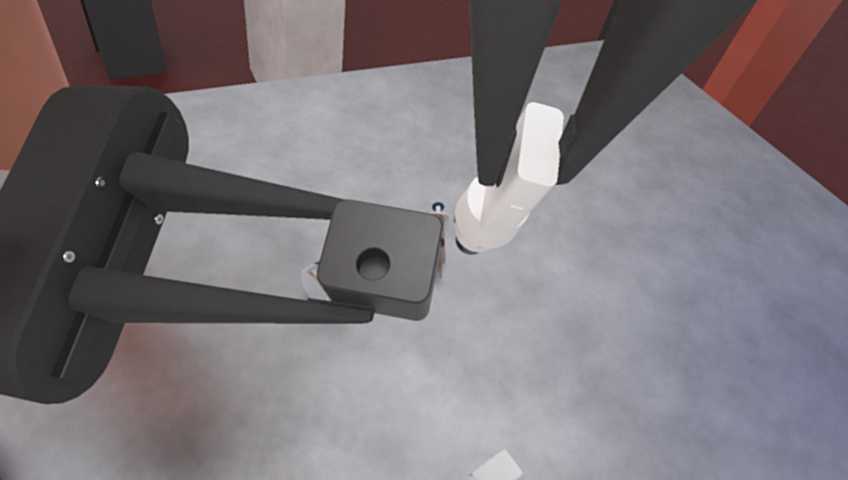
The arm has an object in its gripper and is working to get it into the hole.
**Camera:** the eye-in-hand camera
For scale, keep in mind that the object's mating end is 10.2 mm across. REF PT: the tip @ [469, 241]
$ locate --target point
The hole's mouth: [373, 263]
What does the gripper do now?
Swing the object's tail end 10 degrees left, pivoting on its tip. Shift the object 33.6 mm left and 7.7 mm to the near side. Then push it straight in.

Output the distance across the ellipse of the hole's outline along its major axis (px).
33 px

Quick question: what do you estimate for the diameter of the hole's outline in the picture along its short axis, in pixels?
31 px

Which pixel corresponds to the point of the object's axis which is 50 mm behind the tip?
[516, 176]

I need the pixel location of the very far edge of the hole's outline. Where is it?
[373, 247]

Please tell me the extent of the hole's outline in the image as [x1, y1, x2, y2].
[356, 247, 389, 279]

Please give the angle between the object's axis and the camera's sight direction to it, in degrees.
25 degrees

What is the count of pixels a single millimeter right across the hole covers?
2.9

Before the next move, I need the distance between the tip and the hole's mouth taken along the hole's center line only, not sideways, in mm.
1.6 mm

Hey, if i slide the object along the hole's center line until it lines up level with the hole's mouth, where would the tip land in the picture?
[468, 243]

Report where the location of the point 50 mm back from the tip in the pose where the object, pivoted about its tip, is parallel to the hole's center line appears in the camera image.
[484, 177]
